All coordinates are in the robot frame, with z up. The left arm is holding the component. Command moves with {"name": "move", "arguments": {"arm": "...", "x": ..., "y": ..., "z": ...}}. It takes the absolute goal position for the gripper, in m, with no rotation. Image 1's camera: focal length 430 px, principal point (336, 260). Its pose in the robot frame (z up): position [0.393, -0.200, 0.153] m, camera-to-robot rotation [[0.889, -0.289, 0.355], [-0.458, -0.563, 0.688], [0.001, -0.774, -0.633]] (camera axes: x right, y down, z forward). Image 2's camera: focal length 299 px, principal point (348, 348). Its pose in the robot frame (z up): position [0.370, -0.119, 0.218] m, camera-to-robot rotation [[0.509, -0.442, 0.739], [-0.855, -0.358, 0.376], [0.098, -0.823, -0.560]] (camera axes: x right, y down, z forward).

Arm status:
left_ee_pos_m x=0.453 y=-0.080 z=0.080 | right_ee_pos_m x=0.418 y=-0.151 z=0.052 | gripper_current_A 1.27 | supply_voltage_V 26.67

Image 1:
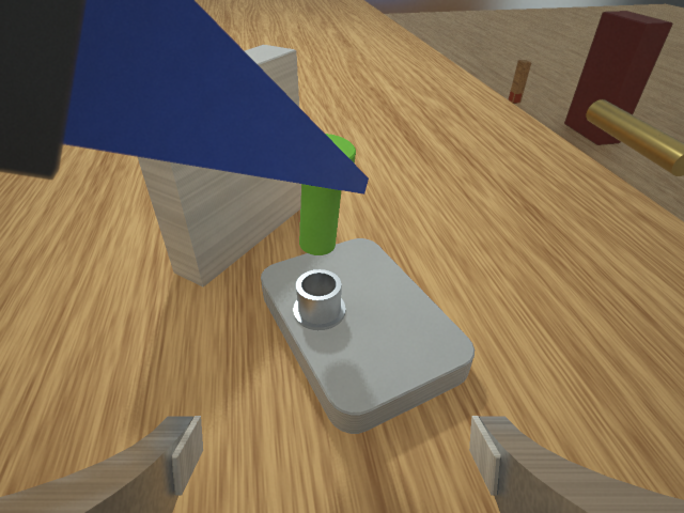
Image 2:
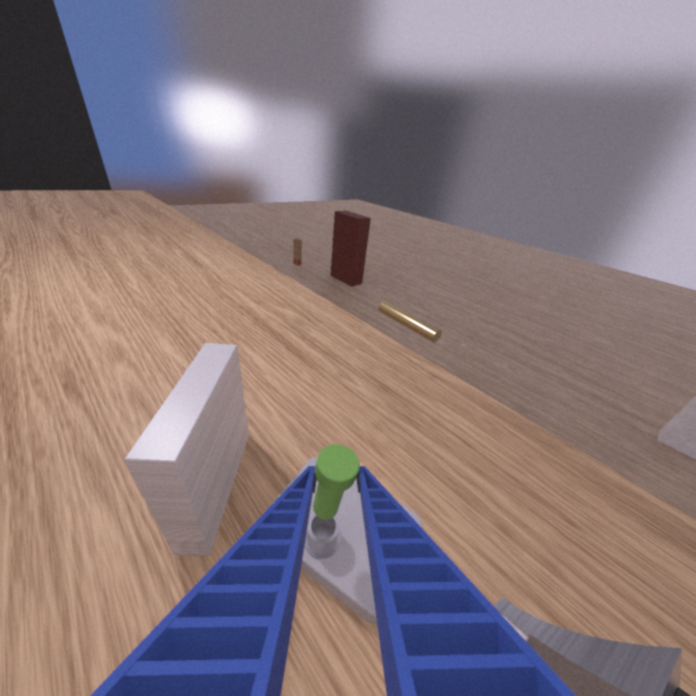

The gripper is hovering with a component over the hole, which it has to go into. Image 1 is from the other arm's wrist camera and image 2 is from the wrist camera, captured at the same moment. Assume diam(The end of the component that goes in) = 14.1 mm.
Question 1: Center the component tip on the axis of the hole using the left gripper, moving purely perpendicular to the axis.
{"name": "move", "arguments": {"arm": "left", "x": 0.453, "y": -0.080, "z": 0.080}}

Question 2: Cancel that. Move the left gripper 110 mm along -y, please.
{"name": "move", "arguments": {"arm": "left", "x": 0.453, "y": -0.190, "z": 0.080}}
